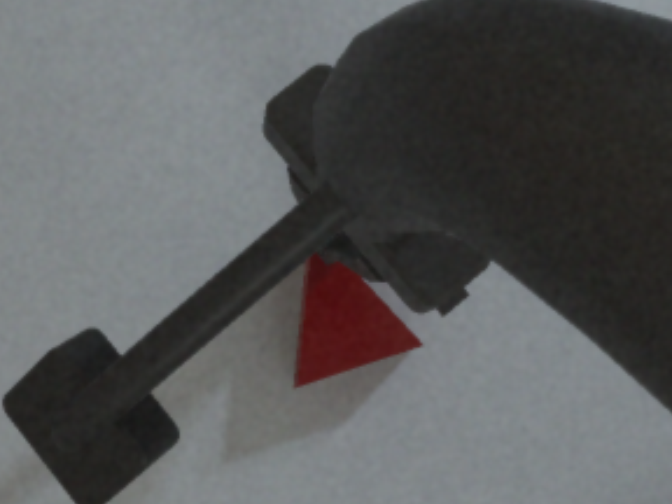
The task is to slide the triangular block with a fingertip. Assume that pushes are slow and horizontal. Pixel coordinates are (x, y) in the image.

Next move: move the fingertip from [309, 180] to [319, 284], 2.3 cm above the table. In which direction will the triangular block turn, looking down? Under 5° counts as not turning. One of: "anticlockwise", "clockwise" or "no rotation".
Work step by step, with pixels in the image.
In the image, it goes mostly down.
The center of mass is at [341, 321].
The push's line passes left of the center of mass.
Pushing down, left of the center of mass, turns it counterclockwise.
Answer: anticlockwise
